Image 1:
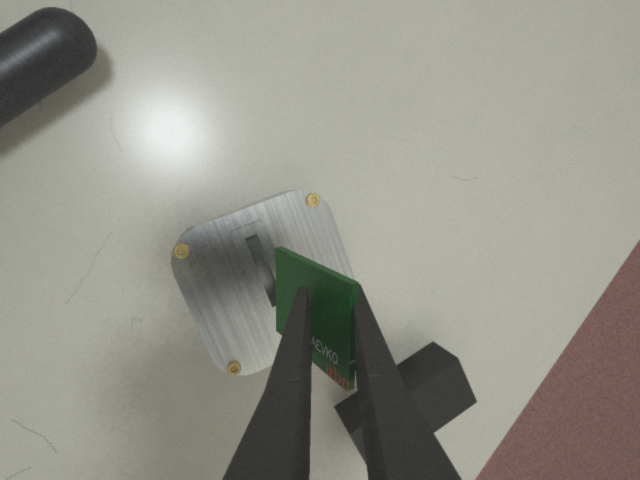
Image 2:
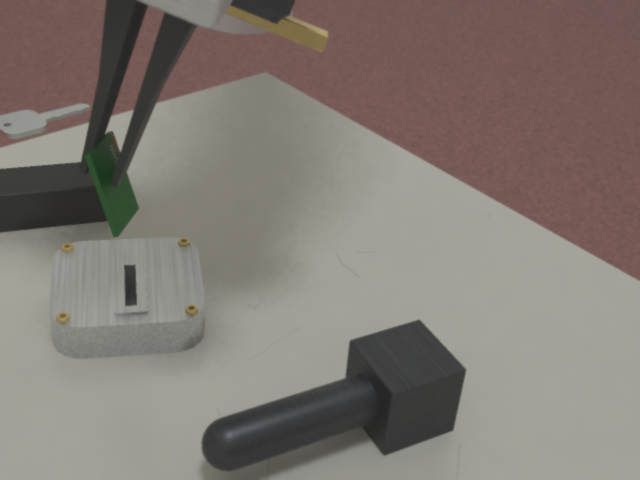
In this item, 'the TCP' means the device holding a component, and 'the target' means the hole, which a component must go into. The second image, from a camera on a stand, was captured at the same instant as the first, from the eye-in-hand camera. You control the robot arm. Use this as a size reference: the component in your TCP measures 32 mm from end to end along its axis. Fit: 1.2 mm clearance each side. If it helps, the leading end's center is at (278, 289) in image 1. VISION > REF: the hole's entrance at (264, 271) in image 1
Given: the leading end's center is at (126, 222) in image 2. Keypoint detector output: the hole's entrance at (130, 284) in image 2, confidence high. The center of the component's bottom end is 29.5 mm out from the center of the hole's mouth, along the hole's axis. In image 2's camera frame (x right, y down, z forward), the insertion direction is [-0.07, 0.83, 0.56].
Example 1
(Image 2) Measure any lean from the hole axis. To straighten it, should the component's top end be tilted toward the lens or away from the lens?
Toward the lens, 13 degrees.
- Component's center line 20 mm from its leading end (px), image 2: (109, 173)
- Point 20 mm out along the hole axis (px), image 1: (274, 284)

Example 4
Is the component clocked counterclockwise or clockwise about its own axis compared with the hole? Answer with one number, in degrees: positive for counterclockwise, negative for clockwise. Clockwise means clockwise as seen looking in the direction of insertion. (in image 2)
-18

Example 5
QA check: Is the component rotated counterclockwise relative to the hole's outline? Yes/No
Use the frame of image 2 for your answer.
No
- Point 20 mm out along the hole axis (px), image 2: (128, 242)
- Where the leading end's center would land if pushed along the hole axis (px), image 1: (263, 268)

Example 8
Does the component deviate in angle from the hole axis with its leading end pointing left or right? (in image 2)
Right

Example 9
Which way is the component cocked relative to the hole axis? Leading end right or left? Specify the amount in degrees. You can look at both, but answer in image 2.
15 deg right
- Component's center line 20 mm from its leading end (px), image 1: (320, 316)

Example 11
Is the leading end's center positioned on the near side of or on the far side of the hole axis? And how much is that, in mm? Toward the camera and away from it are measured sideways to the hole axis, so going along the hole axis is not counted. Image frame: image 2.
1.0 mm to the near side

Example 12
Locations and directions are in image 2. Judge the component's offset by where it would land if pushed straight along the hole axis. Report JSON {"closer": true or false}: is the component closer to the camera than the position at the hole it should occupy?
{"closer": true}
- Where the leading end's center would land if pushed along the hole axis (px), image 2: (130, 286)
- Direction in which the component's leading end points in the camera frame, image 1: [-0.56, -0.21, 0.80]
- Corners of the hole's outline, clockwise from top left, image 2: (124, 265), (135, 264), (137, 305), (125, 306)
